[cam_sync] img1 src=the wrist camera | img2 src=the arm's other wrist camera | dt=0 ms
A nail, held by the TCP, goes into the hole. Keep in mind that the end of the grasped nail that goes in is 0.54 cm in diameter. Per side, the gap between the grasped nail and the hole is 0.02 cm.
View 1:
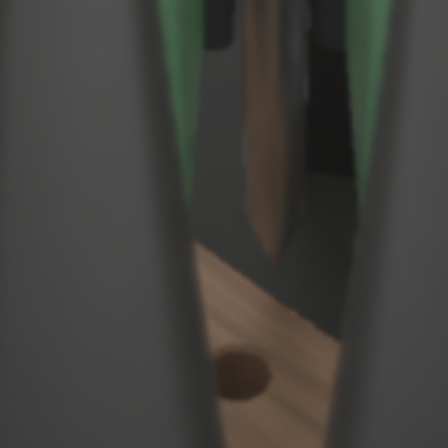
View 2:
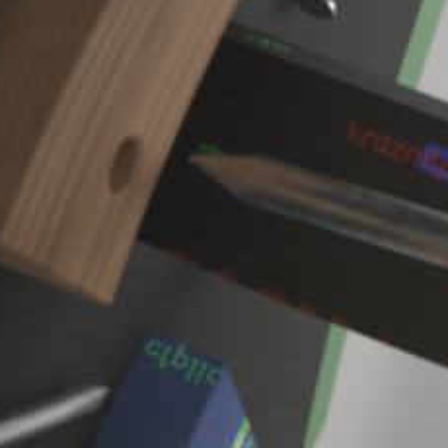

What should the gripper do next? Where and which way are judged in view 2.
Move the nail 3.0 mm toward the bottom of the picture and 12.1 mm nearer to the camera. Then slide it straight in.
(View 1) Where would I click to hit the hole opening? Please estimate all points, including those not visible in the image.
(238, 372)
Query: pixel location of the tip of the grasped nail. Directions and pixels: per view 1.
(274, 261)
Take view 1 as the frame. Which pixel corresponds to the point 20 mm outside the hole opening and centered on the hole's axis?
(233, 230)
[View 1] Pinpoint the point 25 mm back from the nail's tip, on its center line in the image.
(274, 72)
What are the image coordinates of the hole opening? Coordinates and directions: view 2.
(126, 167)
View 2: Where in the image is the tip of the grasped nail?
(190, 157)
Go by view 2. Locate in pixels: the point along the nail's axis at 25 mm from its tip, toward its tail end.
(395, 224)
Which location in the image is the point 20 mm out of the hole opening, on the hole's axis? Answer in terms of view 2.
(306, 226)
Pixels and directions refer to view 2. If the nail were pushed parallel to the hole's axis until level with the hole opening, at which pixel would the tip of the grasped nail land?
(177, 153)
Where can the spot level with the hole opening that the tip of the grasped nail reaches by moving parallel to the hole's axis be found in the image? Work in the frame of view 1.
(274, 273)
